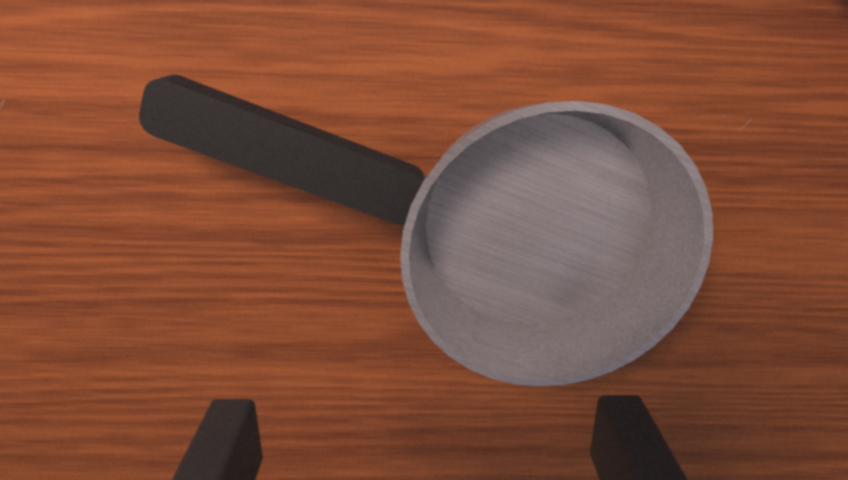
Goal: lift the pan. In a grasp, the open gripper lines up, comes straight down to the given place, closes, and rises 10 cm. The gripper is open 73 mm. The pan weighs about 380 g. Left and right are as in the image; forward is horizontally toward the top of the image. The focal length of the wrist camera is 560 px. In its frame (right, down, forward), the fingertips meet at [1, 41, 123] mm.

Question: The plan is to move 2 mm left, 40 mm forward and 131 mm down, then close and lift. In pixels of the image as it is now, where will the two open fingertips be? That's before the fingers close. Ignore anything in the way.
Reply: [325, 125] and [505, 124]

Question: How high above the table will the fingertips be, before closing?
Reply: 19 mm

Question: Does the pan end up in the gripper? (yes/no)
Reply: no
